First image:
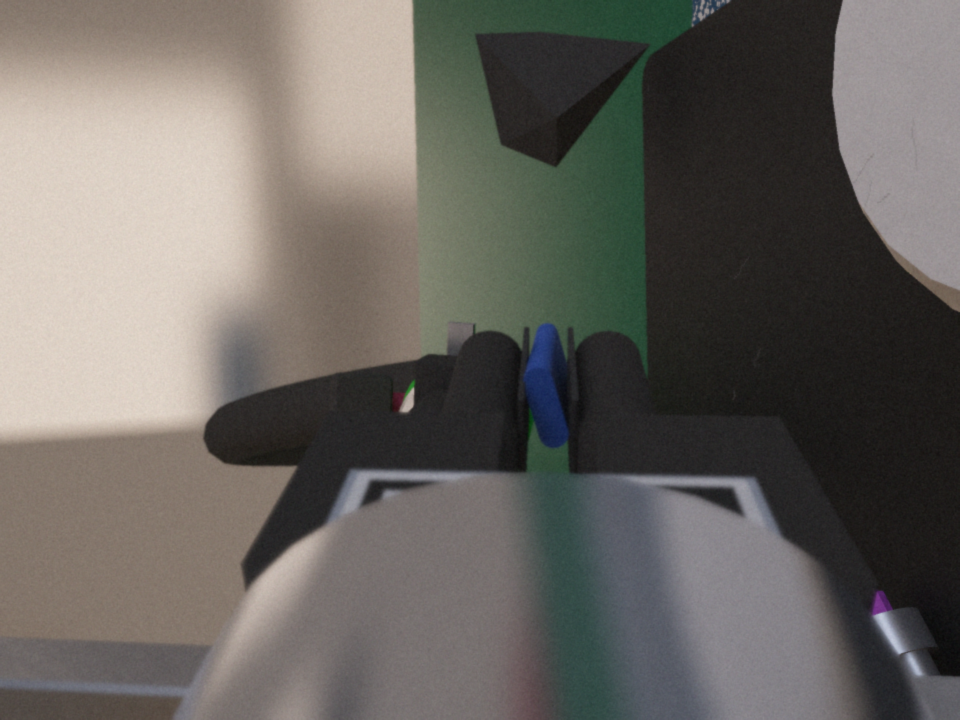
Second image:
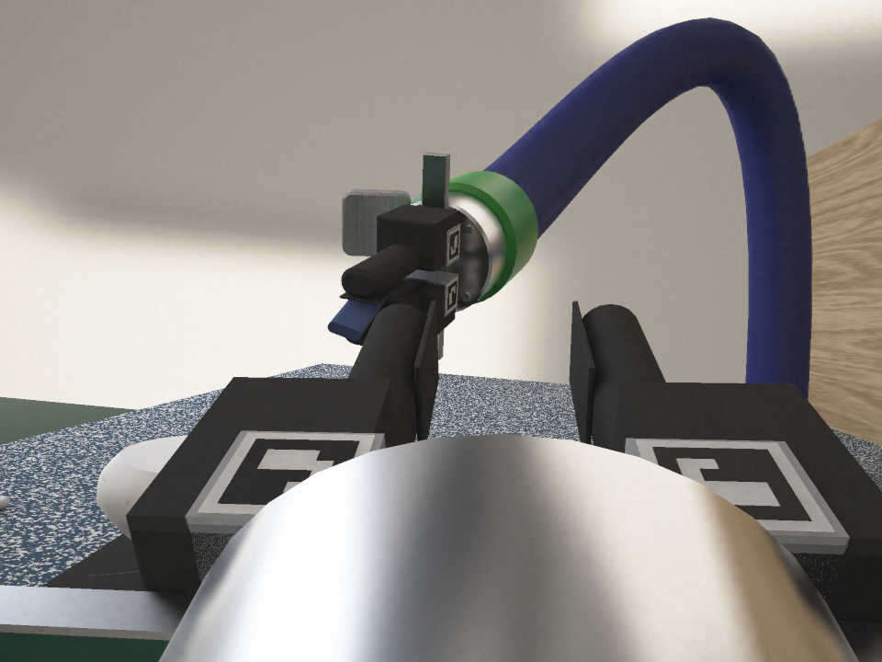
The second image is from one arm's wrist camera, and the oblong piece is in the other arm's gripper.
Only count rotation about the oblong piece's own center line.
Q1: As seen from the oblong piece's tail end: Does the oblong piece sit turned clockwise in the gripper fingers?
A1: no
